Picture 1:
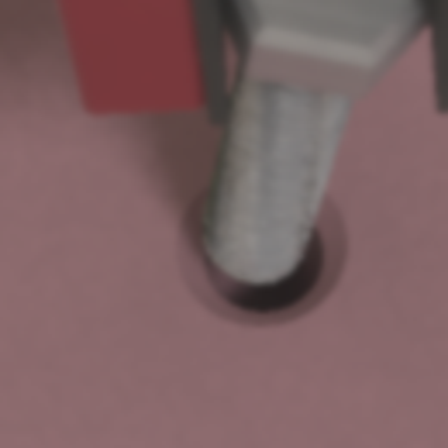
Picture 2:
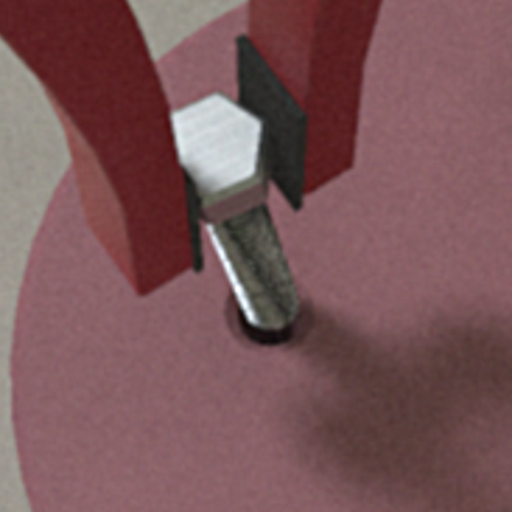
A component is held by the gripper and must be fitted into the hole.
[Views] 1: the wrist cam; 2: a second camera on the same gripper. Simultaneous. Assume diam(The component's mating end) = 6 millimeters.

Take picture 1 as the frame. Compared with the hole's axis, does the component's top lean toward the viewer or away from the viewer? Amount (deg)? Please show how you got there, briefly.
Leading end at (254, 233)
20 mm back along its center line: (293, 88)
If it were straight, that would be at (220, 66)
The difference has a component of 32.0 px toward the viewer
At about 18.61 px/mm, that's 32.0 / 18.61 = 1.7 mm
Its top leans asin(1.7 / 20) = 5° that way, so its leading end points away from the viewer
Answer: 5 degrees toward
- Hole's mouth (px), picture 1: (261, 246)
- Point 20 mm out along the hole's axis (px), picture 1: (229, 82)
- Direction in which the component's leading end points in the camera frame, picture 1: [-0.18, 0.17, 0.97]
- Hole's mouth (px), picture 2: (269, 311)
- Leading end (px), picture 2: (272, 303)
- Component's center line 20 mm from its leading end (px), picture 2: (240, 222)
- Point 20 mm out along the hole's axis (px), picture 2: (275, 222)
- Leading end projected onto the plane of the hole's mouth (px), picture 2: (272, 310)
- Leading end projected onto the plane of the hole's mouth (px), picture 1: (256, 245)
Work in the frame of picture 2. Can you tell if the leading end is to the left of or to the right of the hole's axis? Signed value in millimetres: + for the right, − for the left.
0.3
